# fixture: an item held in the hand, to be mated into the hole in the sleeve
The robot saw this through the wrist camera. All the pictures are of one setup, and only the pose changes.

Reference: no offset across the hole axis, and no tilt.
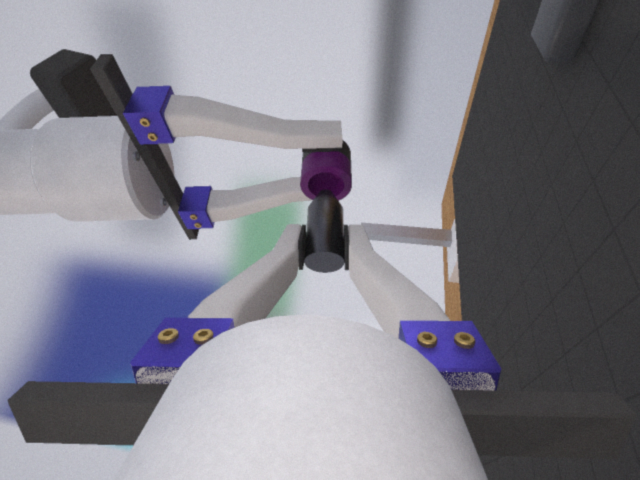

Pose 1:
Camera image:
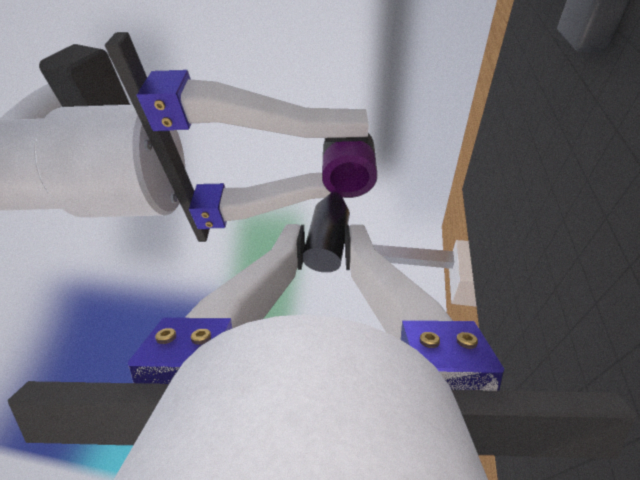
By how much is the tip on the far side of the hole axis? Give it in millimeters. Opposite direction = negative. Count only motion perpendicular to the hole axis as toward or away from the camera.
12.1
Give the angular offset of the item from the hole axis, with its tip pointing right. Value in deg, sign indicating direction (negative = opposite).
9
